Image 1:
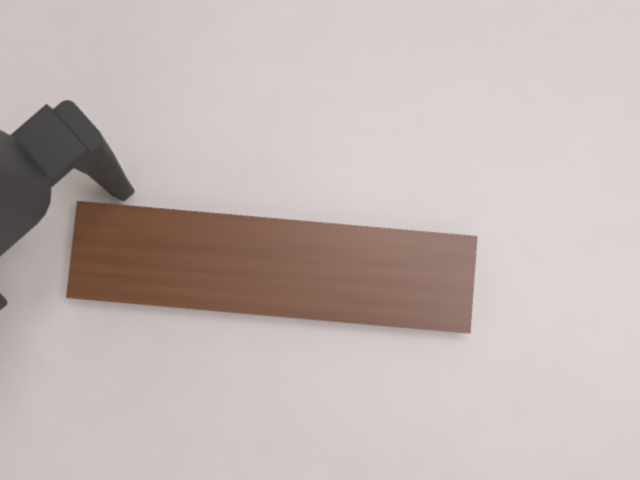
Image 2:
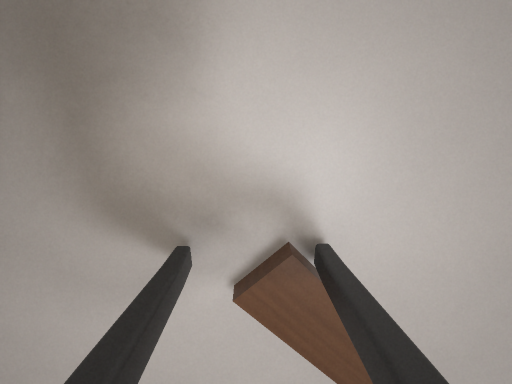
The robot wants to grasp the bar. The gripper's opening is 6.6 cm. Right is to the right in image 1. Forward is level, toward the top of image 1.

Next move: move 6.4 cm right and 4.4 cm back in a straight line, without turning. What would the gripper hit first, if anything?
The bar
